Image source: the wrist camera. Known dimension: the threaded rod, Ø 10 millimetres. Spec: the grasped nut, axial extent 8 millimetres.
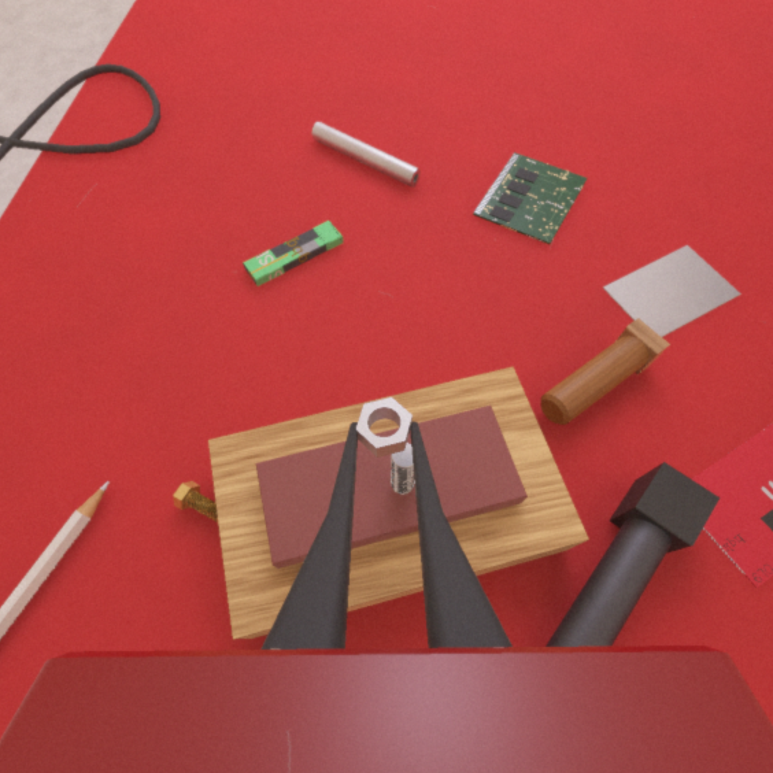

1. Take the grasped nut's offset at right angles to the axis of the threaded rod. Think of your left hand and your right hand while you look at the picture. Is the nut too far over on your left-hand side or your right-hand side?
It's too far over on the left-hand side.

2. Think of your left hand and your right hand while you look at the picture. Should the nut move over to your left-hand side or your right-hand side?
It should move over to the right-hand side.

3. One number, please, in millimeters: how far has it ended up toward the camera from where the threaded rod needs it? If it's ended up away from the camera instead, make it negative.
-2.7 mm

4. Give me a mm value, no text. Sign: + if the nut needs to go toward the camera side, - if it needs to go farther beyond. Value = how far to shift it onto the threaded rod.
2.7
